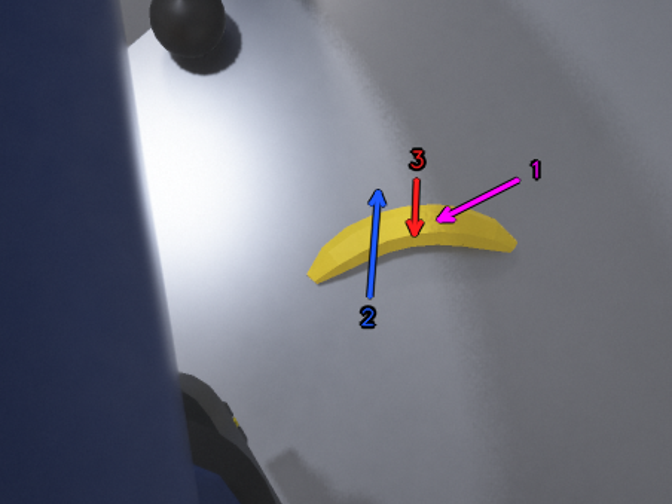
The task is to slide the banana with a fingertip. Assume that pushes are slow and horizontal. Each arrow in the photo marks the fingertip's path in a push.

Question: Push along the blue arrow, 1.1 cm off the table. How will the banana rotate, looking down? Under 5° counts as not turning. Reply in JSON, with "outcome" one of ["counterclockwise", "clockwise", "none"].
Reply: {"outcome": "clockwise"}

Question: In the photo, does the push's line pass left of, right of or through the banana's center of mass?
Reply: Left of it

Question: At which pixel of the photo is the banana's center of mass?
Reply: (409, 234)

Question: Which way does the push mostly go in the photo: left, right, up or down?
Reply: up
